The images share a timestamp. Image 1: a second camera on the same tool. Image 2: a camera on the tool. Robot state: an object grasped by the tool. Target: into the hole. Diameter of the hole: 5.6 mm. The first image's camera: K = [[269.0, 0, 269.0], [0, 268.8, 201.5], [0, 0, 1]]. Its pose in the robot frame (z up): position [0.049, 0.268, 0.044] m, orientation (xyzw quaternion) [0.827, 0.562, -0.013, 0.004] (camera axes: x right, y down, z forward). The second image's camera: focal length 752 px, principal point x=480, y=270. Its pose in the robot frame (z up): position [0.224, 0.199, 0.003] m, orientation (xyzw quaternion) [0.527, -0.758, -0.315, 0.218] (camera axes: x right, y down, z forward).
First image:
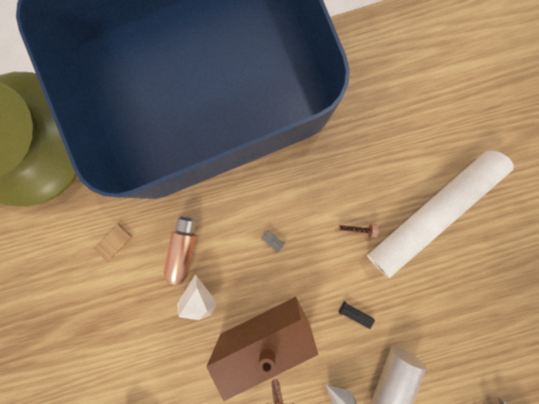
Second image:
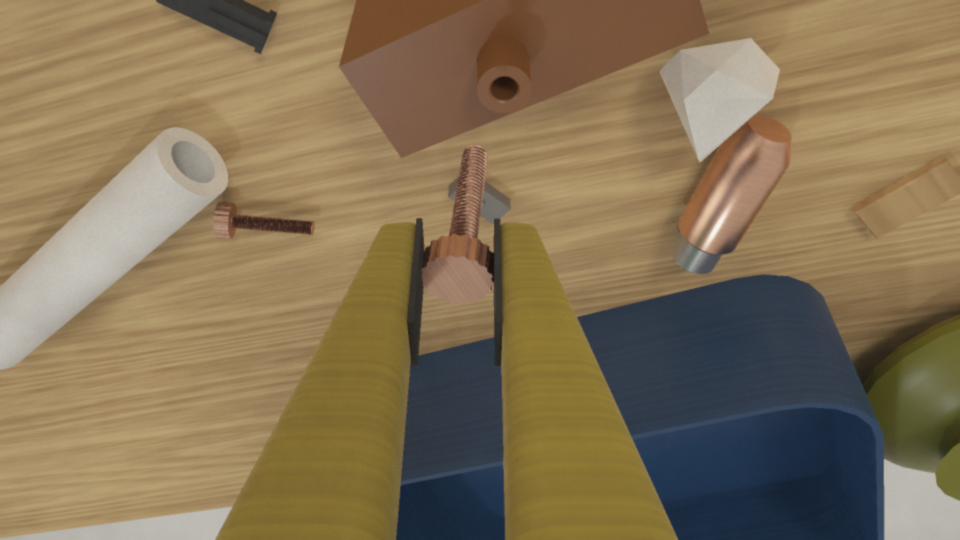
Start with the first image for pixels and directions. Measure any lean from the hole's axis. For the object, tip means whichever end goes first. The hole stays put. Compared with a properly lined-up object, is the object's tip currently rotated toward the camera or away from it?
The tip is rotated 5° away from the camera.
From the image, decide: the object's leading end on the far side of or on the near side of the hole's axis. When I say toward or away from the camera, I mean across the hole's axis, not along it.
Near side
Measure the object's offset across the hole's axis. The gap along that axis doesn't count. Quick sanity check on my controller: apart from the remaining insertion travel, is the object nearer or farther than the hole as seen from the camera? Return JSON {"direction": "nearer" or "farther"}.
{"direction": "nearer"}
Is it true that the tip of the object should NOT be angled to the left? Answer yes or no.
yes
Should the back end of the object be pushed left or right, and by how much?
Left, 5°
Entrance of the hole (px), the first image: x=266, y=367
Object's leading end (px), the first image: x=275, y=383
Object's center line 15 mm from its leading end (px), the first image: x=277, y=399
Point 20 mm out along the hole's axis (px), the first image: x=265, y=388
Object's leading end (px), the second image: x=475, y=154
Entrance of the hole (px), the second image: x=504, y=89
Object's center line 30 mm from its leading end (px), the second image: x=457, y=276
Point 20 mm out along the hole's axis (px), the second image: x=506, y=148
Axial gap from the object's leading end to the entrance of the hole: 18.9 mm
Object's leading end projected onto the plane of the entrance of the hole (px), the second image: x=476, y=99
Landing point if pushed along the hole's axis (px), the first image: x=275, y=363
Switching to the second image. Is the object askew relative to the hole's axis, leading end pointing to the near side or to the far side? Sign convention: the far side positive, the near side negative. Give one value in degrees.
-4
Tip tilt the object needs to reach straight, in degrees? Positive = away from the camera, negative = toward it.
+4°
